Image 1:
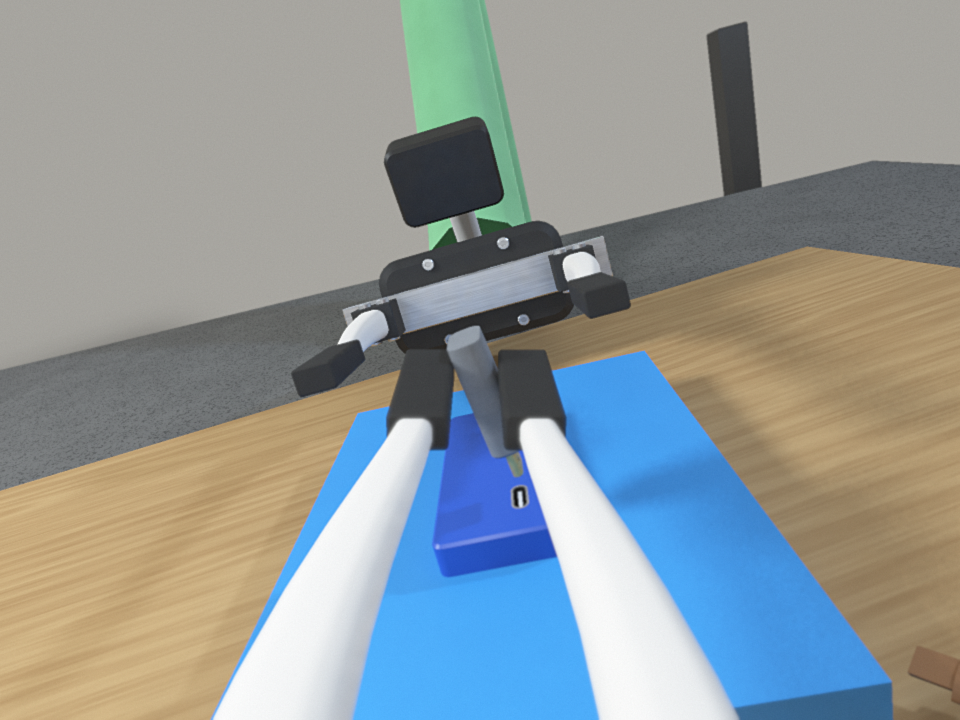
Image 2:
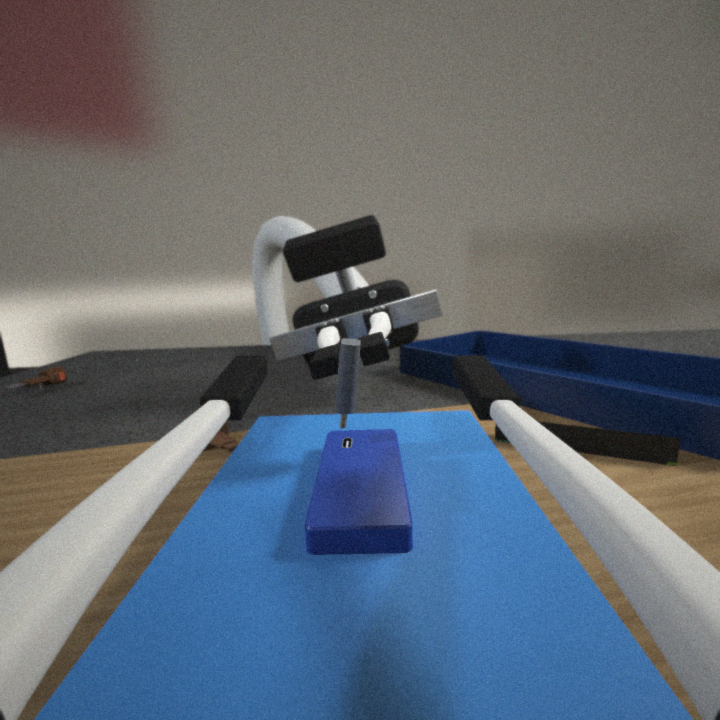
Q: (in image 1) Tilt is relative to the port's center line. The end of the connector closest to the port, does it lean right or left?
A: It leans right.
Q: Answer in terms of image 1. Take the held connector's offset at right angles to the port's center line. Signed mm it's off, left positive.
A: -1.2 mm
